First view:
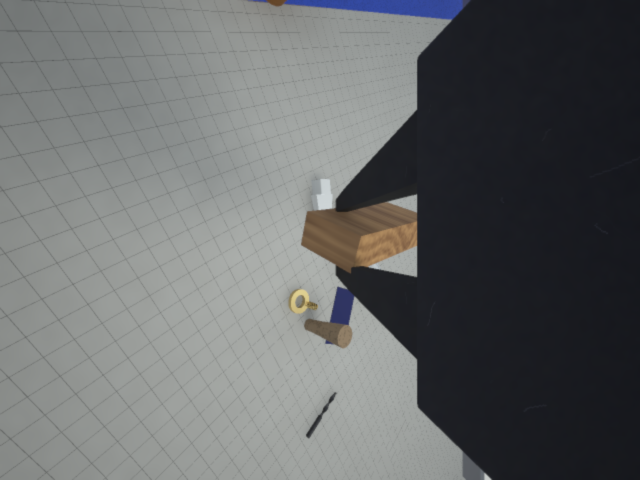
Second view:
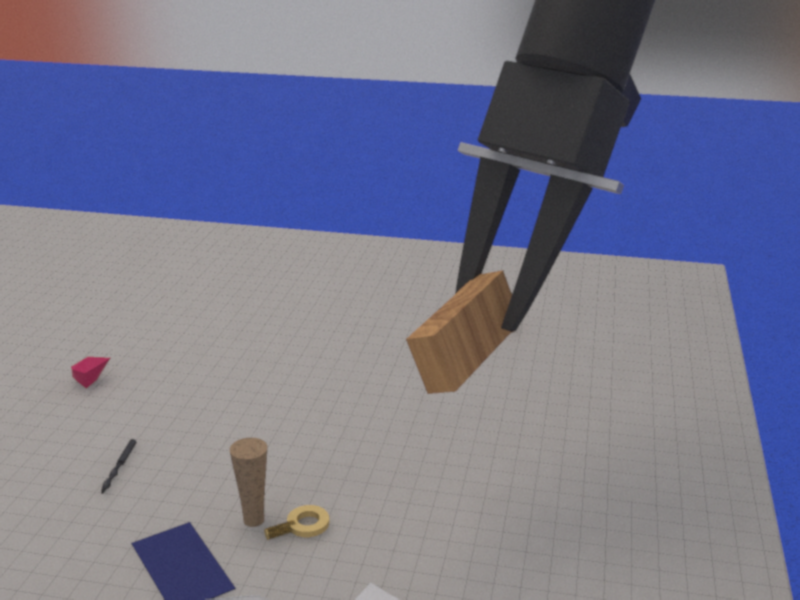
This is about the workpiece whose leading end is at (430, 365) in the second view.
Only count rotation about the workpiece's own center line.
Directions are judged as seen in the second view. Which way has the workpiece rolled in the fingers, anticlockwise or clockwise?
Anticlockwise
